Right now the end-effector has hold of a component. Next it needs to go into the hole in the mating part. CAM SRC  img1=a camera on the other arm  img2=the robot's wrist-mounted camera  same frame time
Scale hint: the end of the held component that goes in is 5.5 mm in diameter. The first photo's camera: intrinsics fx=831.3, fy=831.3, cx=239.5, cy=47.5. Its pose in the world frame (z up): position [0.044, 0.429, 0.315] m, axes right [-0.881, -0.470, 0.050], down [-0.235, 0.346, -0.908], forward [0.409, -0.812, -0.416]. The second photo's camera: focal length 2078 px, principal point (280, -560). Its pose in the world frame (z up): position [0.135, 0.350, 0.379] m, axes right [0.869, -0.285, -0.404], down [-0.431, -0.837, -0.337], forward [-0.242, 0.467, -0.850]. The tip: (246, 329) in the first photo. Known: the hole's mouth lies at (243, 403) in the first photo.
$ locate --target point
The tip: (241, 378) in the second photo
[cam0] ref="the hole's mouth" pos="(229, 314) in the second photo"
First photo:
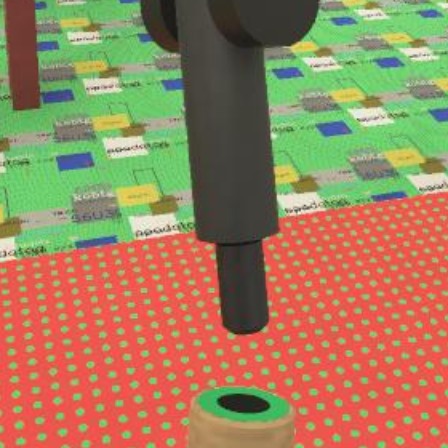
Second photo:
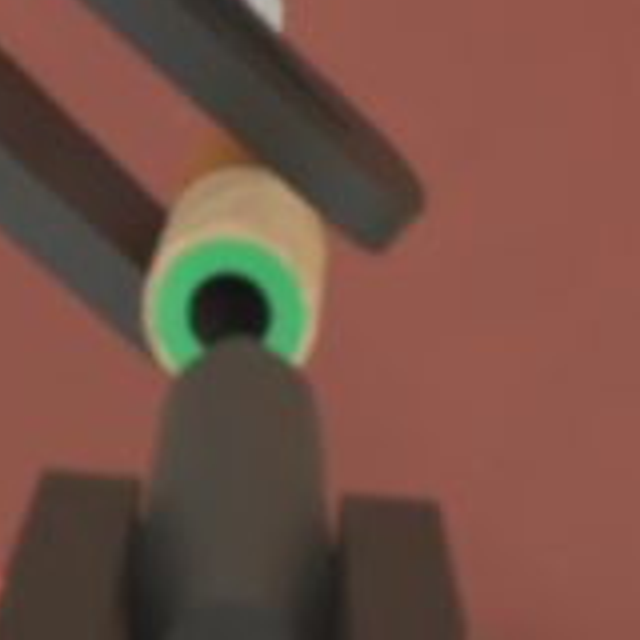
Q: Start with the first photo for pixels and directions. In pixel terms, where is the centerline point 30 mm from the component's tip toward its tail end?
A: (223, 68)

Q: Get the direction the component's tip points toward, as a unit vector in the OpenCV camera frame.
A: [0.09, 1.00, -0.02]

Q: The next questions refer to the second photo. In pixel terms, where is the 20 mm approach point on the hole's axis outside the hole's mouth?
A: (196, 454)

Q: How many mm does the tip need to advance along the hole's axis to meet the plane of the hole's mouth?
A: 7.7 mm

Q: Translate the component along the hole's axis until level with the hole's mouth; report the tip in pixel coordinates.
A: (251, 328)

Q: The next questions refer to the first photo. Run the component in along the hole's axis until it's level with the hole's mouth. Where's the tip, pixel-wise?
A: (240, 397)

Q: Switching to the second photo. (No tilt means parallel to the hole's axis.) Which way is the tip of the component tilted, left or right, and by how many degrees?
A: Left, 2 degrees

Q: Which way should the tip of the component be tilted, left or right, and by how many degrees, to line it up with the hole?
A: Right, 2 degrees

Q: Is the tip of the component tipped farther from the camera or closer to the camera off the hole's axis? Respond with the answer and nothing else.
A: Farther

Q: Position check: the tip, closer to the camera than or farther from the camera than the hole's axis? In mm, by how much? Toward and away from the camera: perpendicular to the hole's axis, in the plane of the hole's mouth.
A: Farther, 0.5 mm
